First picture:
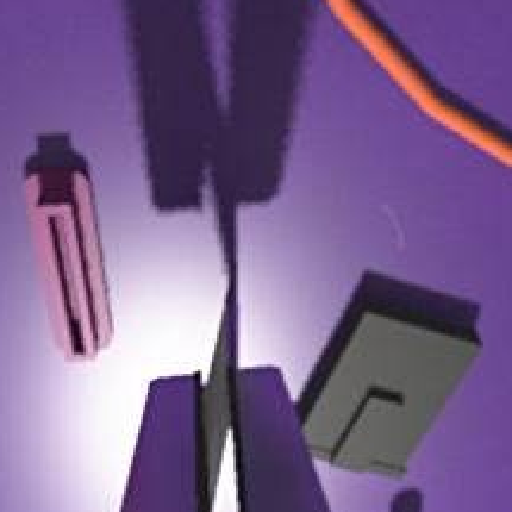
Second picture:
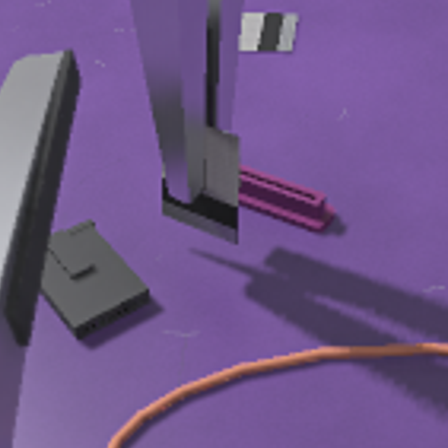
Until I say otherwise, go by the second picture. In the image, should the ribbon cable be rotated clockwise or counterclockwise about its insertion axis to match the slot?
counterclockwise
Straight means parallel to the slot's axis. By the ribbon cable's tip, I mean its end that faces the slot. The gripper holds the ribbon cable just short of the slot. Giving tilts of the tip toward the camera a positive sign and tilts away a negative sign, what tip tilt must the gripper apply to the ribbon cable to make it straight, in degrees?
-9°
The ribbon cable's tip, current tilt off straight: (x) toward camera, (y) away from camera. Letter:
x
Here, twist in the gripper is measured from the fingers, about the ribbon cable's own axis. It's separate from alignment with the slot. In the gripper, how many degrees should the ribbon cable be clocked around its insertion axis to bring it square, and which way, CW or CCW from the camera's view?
4° CCW
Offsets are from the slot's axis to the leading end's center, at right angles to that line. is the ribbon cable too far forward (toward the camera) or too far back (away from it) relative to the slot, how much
too far forward, 14 mm
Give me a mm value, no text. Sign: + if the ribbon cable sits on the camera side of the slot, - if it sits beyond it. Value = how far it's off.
14
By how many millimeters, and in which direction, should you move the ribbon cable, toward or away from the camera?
14 mm away from the camera
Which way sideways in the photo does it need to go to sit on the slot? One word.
right
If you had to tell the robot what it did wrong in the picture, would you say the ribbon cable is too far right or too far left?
I'd say it's too far left.
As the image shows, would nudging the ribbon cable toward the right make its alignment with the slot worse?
No
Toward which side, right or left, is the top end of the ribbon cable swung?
right
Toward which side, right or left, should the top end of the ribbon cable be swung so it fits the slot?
left
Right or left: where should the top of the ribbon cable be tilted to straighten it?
left
